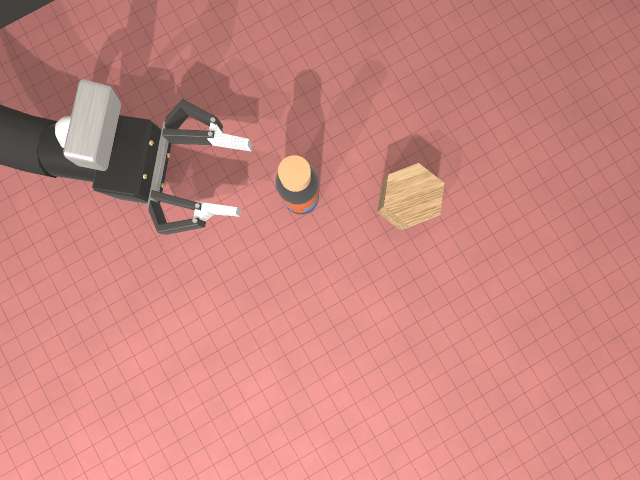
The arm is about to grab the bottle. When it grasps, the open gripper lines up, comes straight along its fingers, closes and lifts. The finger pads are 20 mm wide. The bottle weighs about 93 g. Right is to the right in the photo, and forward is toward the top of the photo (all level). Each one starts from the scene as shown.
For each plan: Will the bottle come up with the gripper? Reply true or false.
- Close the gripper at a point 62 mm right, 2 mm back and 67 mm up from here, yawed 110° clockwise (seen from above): false
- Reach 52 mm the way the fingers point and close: true
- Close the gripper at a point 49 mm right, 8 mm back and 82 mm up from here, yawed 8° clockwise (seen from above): false
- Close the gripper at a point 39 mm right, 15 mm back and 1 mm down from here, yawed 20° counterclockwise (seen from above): false
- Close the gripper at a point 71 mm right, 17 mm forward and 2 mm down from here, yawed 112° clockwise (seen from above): false
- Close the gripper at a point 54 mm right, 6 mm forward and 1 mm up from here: false
